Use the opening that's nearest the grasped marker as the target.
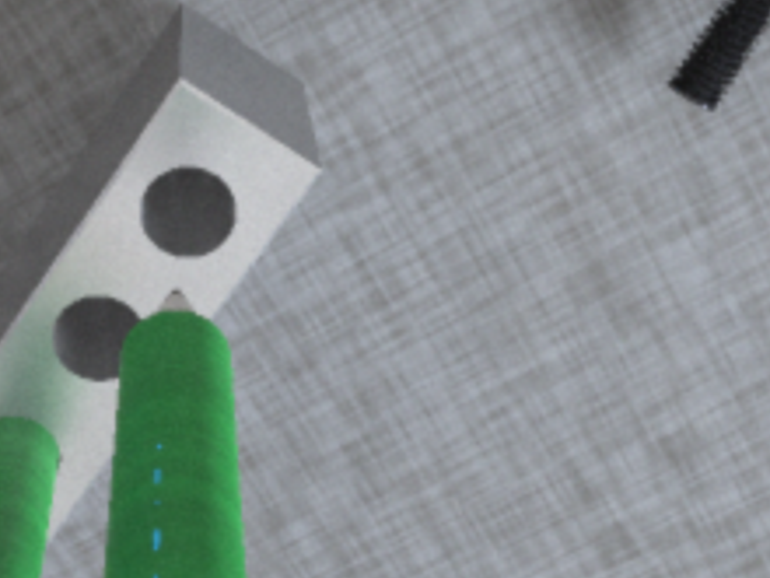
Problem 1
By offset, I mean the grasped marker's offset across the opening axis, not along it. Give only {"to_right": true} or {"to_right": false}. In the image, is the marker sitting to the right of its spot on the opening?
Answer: {"to_right": false}

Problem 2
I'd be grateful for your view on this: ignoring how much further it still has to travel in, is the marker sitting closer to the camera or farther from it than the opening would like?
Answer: farther
